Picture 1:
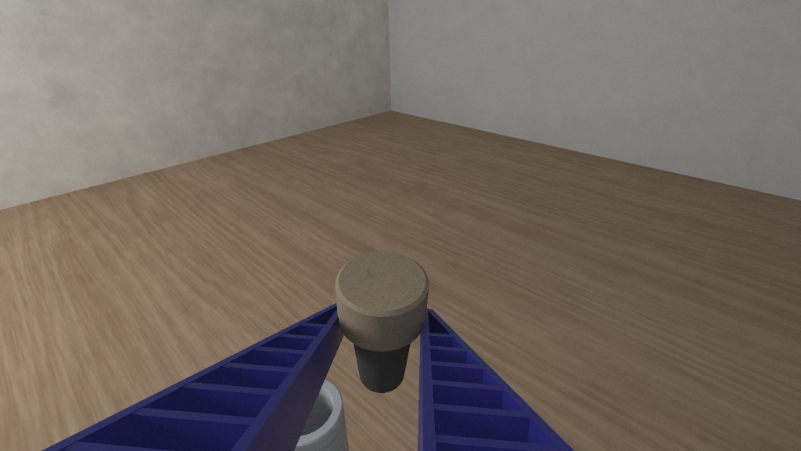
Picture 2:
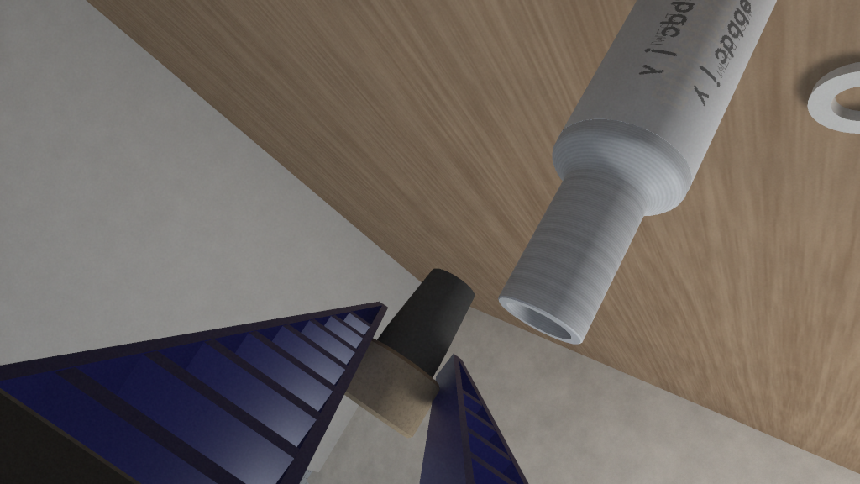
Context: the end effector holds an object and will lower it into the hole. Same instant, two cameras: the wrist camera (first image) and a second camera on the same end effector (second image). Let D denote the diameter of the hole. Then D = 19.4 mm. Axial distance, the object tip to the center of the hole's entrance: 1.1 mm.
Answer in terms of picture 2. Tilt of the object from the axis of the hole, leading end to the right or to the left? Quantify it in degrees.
Right, 2°

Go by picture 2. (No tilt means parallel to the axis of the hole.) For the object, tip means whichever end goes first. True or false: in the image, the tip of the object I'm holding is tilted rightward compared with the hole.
True

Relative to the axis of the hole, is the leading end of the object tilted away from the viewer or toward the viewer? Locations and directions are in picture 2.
Away

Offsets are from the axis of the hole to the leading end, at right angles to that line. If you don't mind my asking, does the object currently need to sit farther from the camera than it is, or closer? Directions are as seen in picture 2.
closer

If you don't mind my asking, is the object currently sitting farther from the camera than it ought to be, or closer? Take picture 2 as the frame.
farther
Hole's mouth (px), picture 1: (302, 407)
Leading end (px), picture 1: (381, 372)
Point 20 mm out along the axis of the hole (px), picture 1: (293, 363)
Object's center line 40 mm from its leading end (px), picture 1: (382, 288)
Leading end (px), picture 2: (453, 283)
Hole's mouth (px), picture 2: (538, 321)
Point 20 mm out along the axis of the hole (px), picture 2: (504, 385)
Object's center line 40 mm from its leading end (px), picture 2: (377, 399)
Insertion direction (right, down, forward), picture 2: [0.51, -0.83, 0.24]
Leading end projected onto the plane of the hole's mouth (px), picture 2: (454, 280)
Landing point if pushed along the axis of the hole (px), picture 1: (382, 374)

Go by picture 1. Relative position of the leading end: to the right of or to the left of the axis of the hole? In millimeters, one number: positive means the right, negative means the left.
27

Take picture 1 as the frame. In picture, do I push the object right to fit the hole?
No

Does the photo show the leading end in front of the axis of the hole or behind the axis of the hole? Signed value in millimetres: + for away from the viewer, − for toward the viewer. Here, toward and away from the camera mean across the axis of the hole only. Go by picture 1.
7

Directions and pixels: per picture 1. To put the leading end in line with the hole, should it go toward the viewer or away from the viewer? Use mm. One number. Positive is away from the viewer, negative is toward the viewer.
-7
